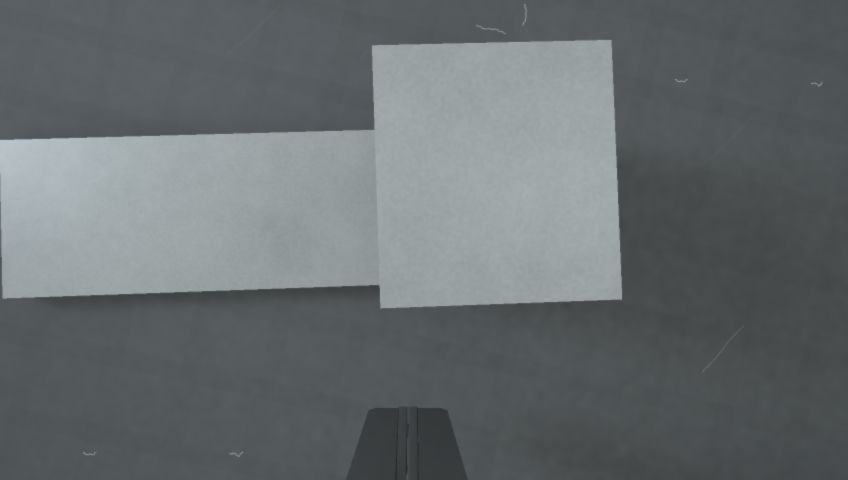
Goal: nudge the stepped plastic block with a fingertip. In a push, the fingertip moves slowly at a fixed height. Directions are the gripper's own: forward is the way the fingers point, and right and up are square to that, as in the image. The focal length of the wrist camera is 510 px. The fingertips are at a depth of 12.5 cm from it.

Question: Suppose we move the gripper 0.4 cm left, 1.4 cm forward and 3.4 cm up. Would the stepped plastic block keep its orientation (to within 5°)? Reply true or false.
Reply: true

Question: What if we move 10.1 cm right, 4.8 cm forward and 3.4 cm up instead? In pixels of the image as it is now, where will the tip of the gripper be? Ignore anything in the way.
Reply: [730, 229]
